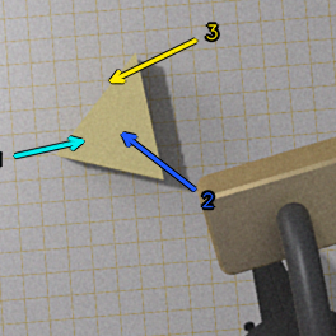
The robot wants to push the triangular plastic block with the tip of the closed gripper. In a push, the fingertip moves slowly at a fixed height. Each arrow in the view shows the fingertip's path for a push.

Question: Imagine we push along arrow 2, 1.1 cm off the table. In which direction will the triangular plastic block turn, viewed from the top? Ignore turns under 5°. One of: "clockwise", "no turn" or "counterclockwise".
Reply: clockwise
